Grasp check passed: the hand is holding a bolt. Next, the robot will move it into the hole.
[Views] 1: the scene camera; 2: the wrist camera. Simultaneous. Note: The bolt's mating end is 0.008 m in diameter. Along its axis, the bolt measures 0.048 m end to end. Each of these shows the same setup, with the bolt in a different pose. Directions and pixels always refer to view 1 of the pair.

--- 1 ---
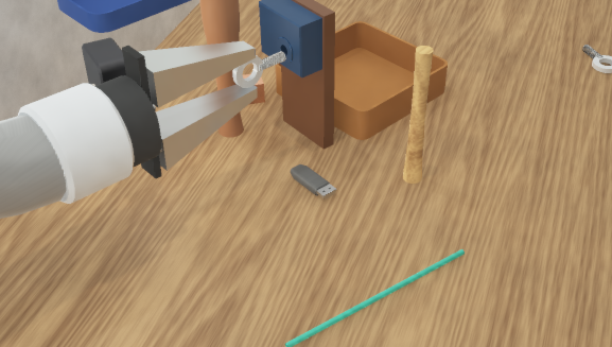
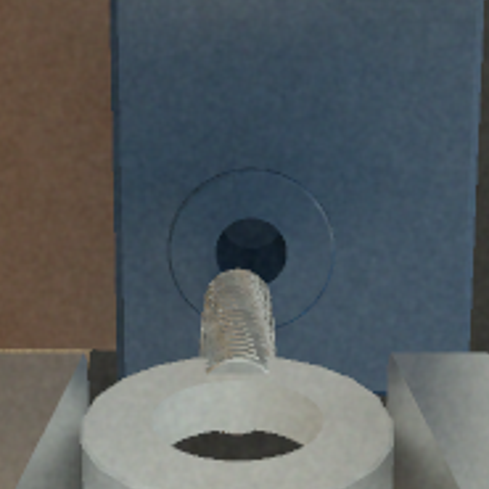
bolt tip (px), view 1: (282, 56)

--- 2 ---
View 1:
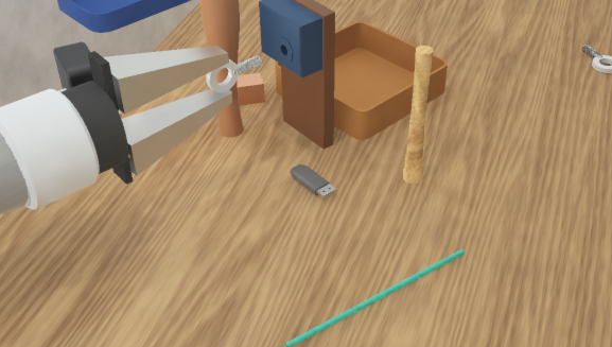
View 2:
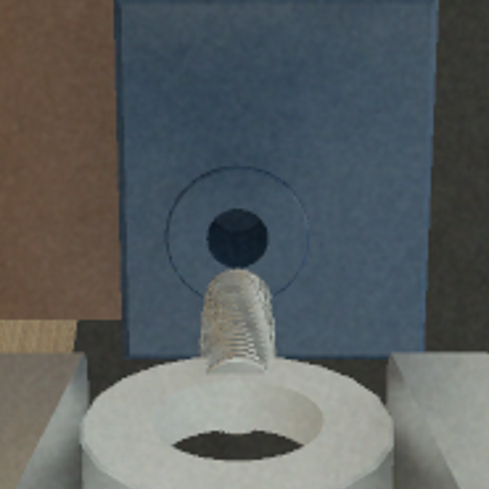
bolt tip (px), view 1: (259, 60)

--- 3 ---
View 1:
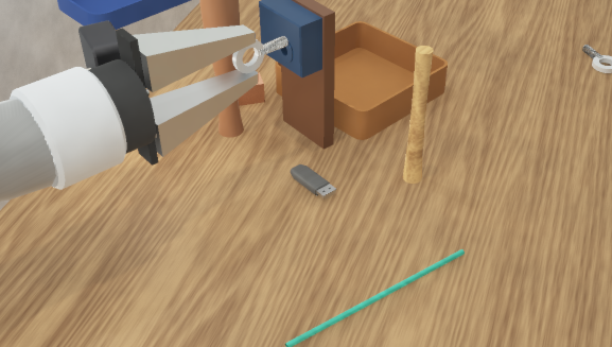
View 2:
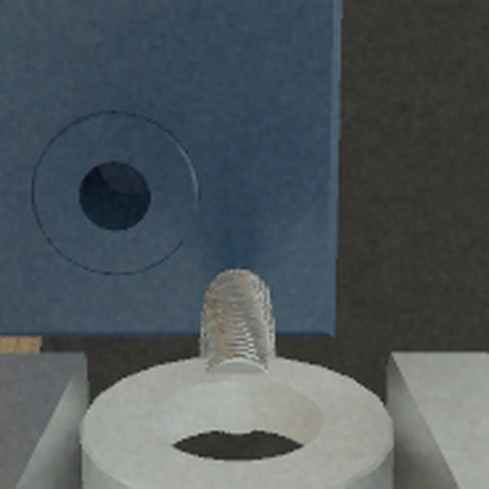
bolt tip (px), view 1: (285, 40)
